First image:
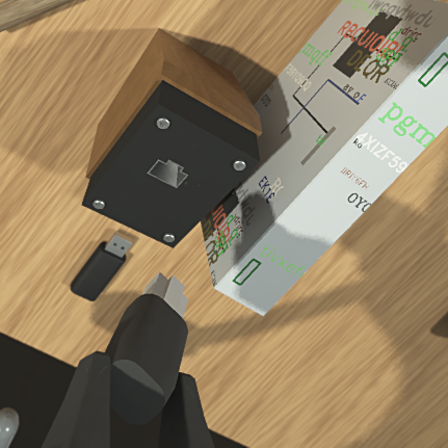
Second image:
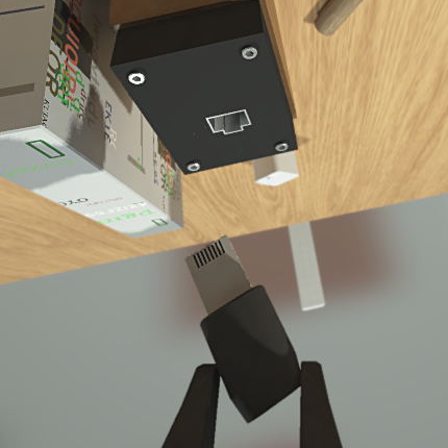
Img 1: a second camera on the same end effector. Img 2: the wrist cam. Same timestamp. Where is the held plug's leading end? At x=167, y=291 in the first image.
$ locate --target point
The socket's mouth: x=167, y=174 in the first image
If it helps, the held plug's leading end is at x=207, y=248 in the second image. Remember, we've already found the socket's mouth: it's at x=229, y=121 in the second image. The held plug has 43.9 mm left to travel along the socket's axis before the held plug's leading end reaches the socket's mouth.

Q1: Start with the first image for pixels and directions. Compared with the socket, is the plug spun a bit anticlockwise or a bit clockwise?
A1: clockwise
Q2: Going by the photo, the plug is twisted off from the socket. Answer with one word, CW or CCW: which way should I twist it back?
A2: CCW
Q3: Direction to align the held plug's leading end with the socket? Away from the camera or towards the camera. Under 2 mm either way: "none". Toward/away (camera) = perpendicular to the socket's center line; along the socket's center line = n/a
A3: towards
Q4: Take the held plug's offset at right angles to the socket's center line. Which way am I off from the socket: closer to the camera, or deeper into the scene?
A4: Deeper into the scene.
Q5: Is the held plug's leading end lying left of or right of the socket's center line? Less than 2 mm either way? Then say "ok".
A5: right
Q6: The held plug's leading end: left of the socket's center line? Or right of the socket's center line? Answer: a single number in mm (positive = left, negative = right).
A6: -4
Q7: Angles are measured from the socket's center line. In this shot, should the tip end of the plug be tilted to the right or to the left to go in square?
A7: It should be tilted to the left.
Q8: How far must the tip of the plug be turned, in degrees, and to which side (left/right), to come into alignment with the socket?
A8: 9.2 degrees, left
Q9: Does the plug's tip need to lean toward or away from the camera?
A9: It needs to lean toward the camera.
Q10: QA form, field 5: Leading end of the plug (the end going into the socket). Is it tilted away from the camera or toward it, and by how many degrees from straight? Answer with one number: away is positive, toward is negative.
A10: 24.0°
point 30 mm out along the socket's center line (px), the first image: x=159, y=238
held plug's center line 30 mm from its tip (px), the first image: x=140, y=365
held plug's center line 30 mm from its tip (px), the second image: x=259, y=365
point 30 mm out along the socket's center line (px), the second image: x=232, y=201
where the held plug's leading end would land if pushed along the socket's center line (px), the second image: x=207, y=118
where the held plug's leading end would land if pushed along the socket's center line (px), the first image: x=176, y=187
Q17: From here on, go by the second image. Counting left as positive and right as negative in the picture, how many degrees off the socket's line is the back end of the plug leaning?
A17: -23.2°
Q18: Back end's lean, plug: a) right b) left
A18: a
